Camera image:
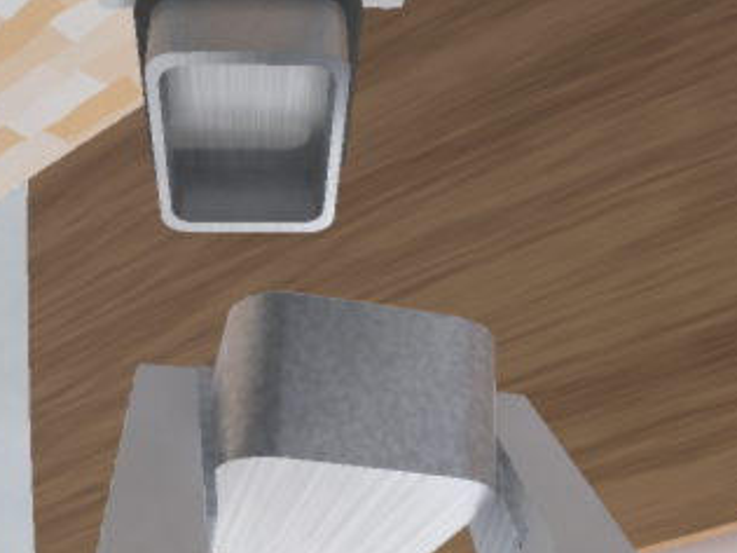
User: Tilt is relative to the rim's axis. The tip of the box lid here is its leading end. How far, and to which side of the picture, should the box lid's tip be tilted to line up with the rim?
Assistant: 4° to the left

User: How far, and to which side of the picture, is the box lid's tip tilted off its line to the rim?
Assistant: 4° to the right

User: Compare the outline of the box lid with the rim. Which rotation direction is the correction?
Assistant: Counterclockwise

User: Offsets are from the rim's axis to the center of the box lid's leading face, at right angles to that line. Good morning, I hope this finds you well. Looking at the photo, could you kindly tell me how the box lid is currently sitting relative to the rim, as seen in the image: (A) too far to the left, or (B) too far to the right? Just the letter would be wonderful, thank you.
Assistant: B

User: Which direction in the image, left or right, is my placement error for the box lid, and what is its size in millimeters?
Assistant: Right, 9 mm

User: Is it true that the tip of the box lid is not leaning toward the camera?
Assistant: No

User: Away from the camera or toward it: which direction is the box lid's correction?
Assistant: Toward the camera.
